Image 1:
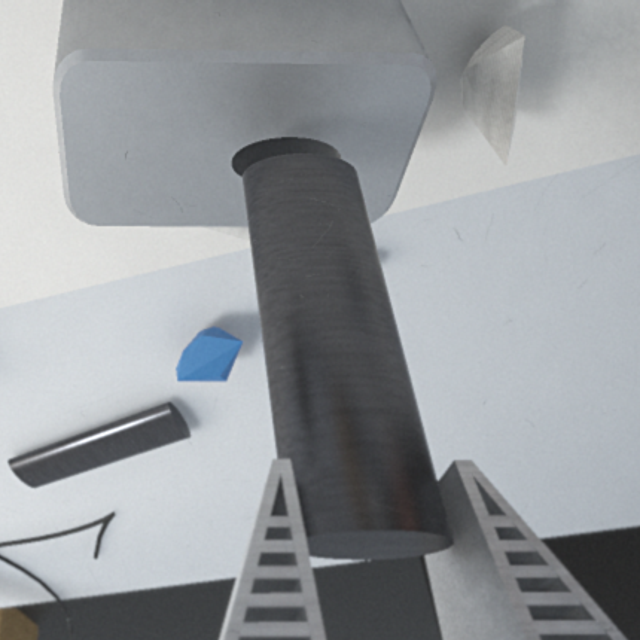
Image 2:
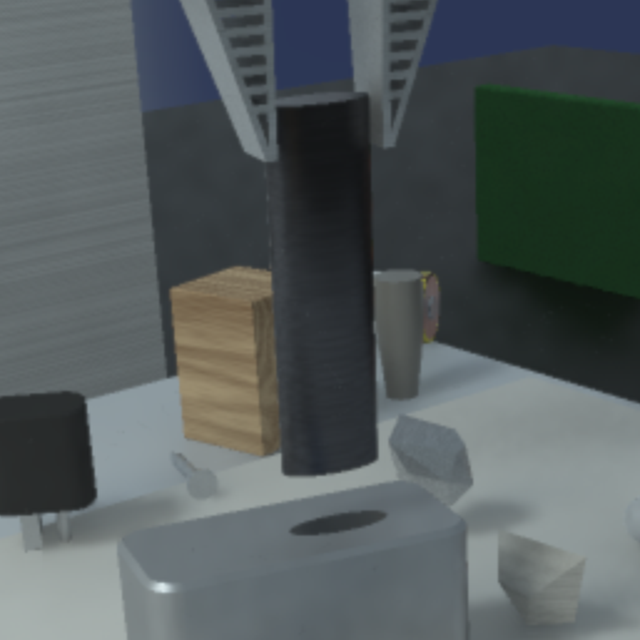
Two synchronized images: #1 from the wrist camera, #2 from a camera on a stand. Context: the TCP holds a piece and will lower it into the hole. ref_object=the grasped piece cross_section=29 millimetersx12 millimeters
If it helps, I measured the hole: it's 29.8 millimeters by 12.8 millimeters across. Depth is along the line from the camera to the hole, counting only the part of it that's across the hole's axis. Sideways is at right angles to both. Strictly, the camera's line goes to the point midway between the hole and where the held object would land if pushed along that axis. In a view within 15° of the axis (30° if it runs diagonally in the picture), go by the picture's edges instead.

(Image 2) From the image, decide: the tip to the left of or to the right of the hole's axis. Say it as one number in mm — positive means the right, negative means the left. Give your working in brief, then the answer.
Tip at (330, 465), hole at (339, 522)
Gap along the axis ≈ 15.8 mm
Pushed straight in, it lands at (333, 516)
Its miss has a component of 5.1 px to the left
Scale that way ≈ 3.5 px/mm
Offset = 5.1 / 3.5 = 1.5 mm
Answer: -1.5

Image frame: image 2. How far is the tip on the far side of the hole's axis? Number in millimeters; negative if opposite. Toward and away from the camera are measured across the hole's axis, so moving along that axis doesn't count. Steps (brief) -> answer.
Image 2: tip at (330, 465), hole at (339, 522)
Image 1: tip at (299, 177), hole at (286, 162)
Let g be the gap along the axis, d the offset away from image 2's camera, and s the offset to the right in image 2
s ≈ -1.5 mm
In image 2 it looks 16.4 mm out along the axis: 0.92 g + 0.38 d = 16.4
In image 1 it looks 4.3 mm out along the axis: 0.52 g - 0.61 d + 0.6 s = 4.3
Solving: g = 15.8 mm, d = 4.9 mm
Answer: +4.9

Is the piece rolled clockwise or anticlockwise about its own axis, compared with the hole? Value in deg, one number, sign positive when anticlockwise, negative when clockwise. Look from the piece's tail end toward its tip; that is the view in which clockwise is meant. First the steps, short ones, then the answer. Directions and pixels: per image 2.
Across its tip, its midline runs from (283, 474) to (376, 456)
Matched to the hole, that would run from (283, 474) to (376, 456)
So it's rolled about 0°
Answer: 0

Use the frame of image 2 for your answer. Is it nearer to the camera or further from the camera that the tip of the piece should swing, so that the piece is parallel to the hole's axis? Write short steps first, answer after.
If it were straight, the piece would be seen about 69° from end-on
It's seen about 67° from end-on
Its tail end leans 69 - 67 = 2° nearer to the camera, so its tip points further from the camera
Answer: nearer
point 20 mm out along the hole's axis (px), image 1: (296, 207)
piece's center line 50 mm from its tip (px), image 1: (328, 325)
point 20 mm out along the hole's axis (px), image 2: (335, 456)
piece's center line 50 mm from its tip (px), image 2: (323, 294)
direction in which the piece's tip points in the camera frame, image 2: [0.03, 0.89, 0.46]
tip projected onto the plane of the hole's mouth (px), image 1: (291, 142)

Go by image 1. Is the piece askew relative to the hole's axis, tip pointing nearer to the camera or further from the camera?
nearer
